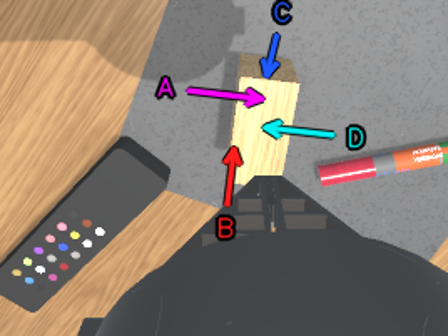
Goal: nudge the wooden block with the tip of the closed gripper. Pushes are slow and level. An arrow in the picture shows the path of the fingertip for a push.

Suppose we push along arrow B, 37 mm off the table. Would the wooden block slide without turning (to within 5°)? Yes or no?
No

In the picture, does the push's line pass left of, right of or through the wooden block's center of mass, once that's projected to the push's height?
Left of it

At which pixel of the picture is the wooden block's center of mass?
[259, 119]

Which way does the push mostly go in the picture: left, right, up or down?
up

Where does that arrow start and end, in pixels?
From [227, 204] to [234, 149]
